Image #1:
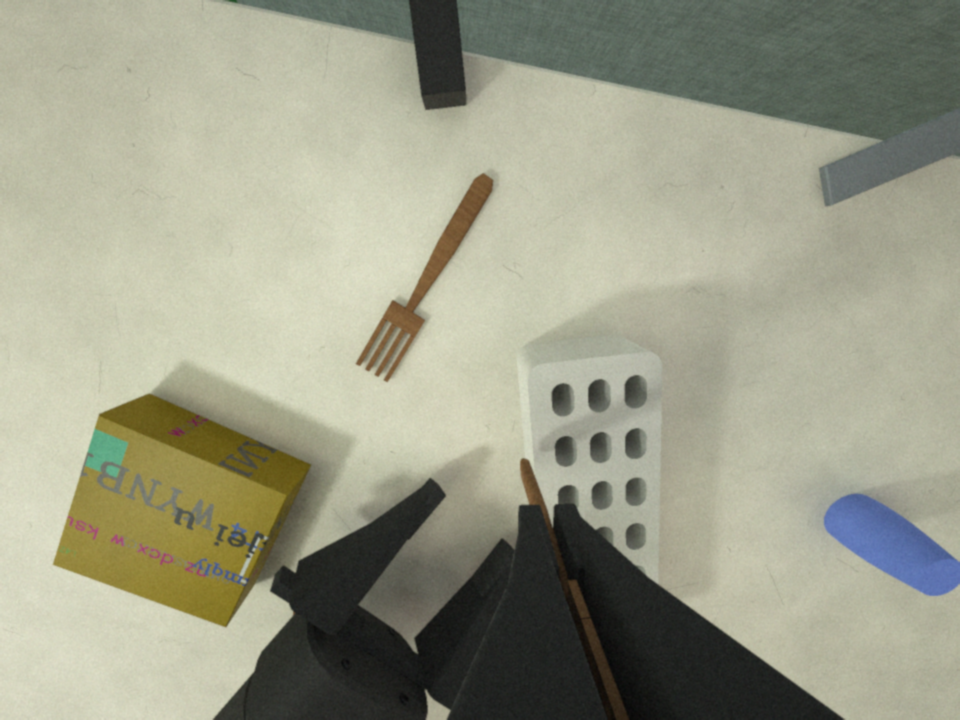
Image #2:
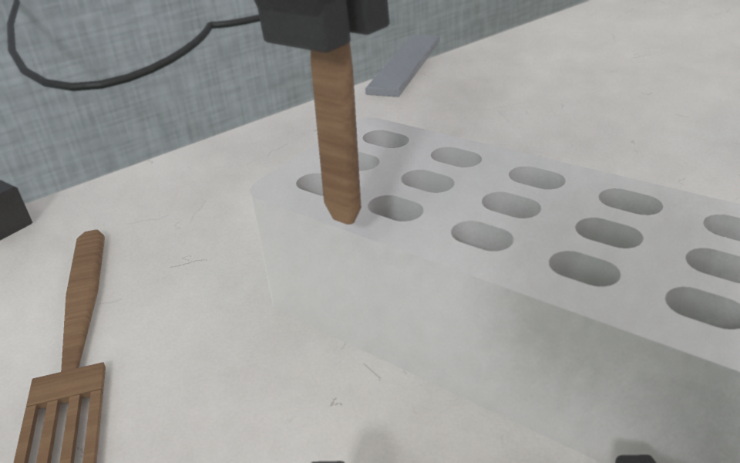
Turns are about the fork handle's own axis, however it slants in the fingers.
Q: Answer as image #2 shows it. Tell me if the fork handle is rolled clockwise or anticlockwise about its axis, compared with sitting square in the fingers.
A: anticlockwise

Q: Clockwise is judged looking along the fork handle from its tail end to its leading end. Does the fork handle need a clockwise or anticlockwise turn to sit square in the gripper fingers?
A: clockwise

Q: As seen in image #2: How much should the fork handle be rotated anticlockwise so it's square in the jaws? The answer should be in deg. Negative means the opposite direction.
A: -4
